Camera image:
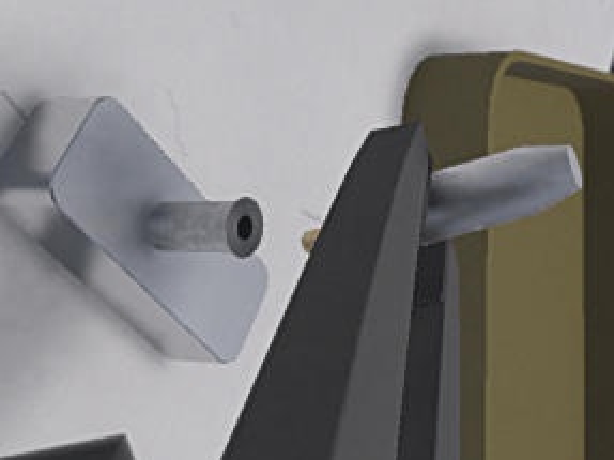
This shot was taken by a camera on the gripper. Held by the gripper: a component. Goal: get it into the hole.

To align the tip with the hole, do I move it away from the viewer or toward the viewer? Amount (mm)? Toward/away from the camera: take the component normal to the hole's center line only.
Toward, 2 mm
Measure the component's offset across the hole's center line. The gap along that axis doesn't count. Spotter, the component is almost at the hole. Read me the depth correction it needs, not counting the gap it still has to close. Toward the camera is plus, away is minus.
+2 mm
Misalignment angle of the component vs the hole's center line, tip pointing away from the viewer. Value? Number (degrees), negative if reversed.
-10
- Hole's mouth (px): (244, 227)
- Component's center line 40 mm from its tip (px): (559, 171)
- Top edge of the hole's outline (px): (245, 214)
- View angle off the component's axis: 66°
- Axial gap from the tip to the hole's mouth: 9 mm
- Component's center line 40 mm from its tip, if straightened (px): (554, 250)
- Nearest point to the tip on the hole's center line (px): (297, 228)
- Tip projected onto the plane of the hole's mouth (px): (252, 243)
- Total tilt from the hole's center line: 19°
